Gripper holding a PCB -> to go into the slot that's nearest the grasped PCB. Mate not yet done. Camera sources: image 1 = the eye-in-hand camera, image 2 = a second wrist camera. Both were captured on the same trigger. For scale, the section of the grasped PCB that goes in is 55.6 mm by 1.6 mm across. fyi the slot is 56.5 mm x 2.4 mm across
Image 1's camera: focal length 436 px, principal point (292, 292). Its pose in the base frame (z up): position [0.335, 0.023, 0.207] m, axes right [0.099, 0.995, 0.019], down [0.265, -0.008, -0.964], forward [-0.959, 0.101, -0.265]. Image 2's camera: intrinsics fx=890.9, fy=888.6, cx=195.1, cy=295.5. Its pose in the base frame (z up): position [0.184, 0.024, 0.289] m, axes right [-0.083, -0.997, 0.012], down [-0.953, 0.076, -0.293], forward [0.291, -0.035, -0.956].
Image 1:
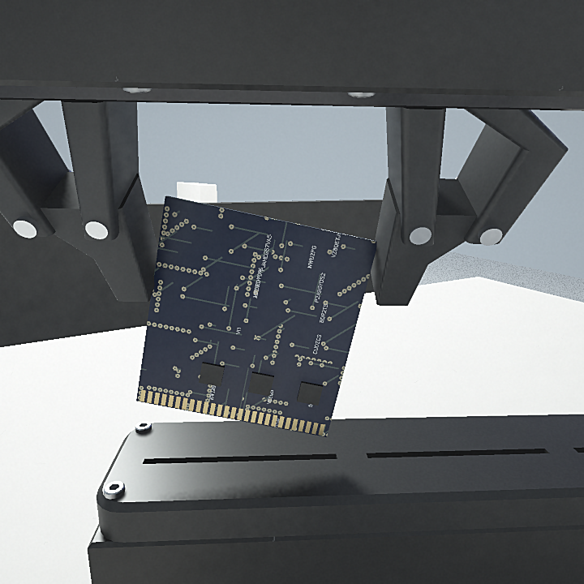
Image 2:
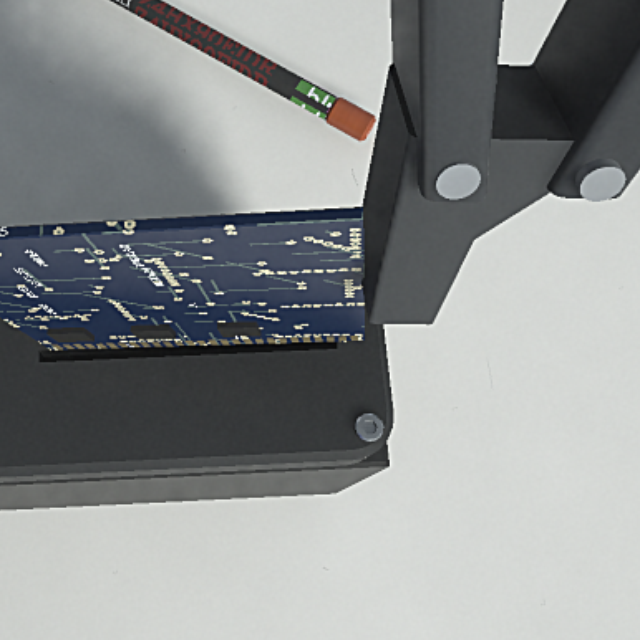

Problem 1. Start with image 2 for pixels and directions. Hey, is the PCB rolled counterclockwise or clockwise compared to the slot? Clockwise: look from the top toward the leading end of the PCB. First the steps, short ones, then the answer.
Across its leading end, its midline runs from (55, 345) to (359, 336)
Matched to the slot, that would run from (55, 354) to (359, 326)
So it's rolled about 4° clockwise
=> Clockwise

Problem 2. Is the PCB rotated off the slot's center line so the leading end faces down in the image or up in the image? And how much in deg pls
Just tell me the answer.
1 degree up

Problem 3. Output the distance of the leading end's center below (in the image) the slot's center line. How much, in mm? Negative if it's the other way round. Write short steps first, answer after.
Leading end at (203, 341), slot at (188, 349)
Gap along the axis ≈ 12.5 mm
Pushed straight in, it lands at (201, 357)
Its miss has a component of 7.8 px down in the image
Scale that way ≈ 5.15 px/mm
Offset = 7.8 / 5.15 = 1.5 mm
=> 1.5

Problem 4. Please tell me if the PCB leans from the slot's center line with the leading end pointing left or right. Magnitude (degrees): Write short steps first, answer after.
Leading end at (203, 341)
50 mm back along its center line: (131, 250)
If it were straight, that would be at (211, 240)
The difference has a component of 79.2 px left
At about 8.2 px/mm, that's 79.2 / 8.2 = 9.7 mm
Its top leans asin(9.7 / 50) = 11° that way, so its leading end points right
=> 11 degrees right
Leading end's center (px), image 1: (232, 418)
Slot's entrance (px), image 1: (241, 458)
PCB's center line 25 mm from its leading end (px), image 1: (249, 338)
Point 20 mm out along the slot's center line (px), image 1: (240, 397)
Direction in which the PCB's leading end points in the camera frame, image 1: [-0.21, 0.95, 0.24]
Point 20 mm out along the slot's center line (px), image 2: (188, 321)
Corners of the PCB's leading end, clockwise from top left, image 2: (55, 341), (359, 331), (359, 340), (55, 349)
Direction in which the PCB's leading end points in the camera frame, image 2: [0.18, 0.27, 0.95]
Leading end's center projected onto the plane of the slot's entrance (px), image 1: (233, 455)

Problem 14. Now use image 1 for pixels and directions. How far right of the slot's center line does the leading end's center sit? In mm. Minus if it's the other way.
-2.3

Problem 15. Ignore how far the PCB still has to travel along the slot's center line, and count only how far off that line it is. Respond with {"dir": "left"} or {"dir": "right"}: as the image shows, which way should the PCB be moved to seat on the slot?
{"dir": "right"}
